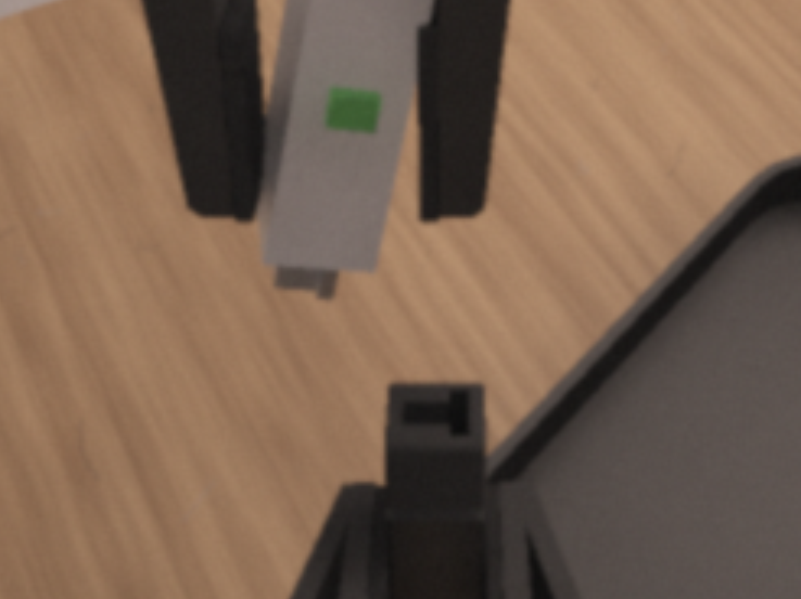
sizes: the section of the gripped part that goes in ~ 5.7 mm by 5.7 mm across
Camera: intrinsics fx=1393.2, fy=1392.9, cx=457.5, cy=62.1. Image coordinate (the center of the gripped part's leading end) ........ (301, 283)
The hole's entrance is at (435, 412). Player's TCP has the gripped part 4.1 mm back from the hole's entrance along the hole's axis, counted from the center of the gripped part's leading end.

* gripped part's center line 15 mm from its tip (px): (327, 147)
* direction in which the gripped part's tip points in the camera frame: [-0.20, 0.91, 0.37]
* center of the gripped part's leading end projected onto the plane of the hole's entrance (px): (303, 317)

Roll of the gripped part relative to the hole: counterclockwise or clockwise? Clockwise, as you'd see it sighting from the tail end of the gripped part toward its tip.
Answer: counterclockwise

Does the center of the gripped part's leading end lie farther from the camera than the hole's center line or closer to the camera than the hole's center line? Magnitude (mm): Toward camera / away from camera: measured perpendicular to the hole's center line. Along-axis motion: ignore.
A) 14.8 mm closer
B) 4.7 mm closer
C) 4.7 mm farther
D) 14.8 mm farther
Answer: D

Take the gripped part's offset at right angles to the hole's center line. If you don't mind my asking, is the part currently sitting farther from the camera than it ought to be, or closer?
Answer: farther

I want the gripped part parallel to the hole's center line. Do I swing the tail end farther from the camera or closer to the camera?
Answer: closer

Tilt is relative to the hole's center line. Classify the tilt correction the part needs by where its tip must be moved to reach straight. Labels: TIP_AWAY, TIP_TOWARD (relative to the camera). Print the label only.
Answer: TIP_AWAY
